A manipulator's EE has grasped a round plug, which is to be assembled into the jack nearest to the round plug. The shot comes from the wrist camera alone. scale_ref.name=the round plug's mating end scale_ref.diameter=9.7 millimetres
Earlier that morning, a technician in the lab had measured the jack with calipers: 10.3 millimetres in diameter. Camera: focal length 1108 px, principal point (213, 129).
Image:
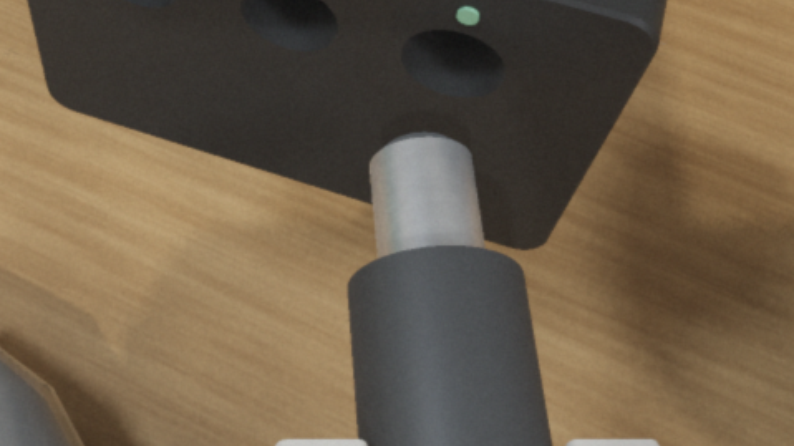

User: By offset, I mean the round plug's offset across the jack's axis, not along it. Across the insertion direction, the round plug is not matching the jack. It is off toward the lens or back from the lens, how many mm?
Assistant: Back from the lens, 3.2 mm.

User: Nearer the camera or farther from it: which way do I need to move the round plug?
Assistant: Nearer the camera.

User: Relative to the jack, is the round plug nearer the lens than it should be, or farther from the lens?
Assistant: Farther

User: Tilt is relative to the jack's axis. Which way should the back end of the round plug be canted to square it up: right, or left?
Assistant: It should be canted left.

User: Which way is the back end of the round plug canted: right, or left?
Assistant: It's canted right.

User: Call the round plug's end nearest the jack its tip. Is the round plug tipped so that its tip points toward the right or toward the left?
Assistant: Its tip points toward the left.

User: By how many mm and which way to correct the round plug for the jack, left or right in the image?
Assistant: 0.7 mm right

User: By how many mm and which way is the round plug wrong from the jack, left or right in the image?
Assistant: 0.7 mm left
